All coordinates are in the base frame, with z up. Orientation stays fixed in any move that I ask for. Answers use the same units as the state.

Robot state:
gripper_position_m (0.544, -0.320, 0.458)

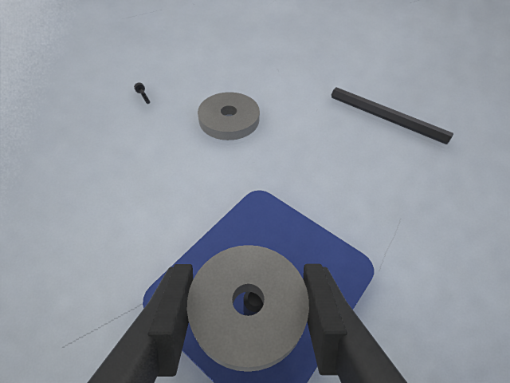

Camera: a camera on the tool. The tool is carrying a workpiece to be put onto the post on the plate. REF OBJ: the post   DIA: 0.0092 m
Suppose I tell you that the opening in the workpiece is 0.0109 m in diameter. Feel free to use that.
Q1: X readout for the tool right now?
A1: 0.544
